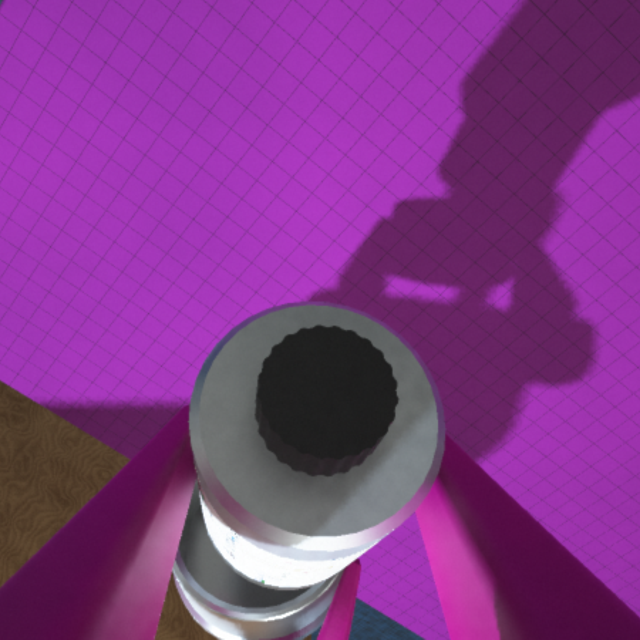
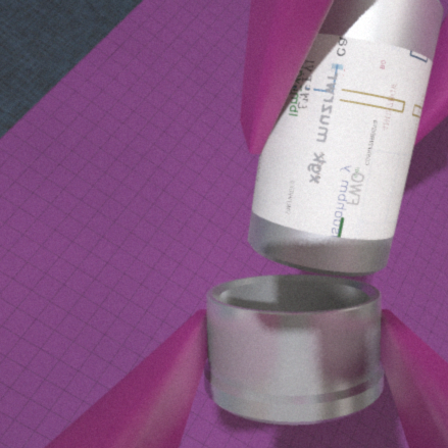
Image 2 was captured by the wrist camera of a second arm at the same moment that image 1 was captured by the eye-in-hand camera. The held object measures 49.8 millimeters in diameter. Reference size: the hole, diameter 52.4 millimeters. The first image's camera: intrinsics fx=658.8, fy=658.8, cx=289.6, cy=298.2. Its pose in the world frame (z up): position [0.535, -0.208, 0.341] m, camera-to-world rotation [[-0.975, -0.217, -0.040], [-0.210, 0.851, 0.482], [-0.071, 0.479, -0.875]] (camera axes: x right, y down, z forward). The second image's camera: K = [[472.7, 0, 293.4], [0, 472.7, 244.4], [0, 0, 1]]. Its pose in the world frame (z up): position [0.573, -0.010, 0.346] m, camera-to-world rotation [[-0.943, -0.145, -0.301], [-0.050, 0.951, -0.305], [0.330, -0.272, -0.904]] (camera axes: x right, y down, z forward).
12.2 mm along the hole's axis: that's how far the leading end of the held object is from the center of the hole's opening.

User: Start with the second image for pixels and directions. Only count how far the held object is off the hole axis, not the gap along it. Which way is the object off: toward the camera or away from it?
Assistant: Away from the camera, 4.5 mm.
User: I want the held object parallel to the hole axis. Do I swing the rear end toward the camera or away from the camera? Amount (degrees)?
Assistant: 7 degrees away
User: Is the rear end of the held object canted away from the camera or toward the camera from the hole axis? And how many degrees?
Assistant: 7 degrees toward
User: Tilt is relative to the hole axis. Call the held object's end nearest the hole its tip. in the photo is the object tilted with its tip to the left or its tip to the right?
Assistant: left
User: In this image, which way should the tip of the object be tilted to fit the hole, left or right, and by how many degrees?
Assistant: Right, 10 degrees
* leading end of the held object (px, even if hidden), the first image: (285, 501)
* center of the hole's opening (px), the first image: (258, 518)
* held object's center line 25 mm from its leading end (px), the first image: (293, 482)
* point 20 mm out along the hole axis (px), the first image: (254, 493)
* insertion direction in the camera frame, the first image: [0.02, 0.62, 0.78]
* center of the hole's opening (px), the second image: (293, 290)
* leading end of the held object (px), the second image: (316, 253)
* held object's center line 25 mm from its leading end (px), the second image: (329, 184)
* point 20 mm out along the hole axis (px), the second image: (293, 233)
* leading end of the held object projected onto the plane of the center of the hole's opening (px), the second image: (316, 287)
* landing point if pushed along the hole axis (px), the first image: (286, 516)
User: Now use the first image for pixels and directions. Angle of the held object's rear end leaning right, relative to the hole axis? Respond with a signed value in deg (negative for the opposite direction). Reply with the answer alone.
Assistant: +4
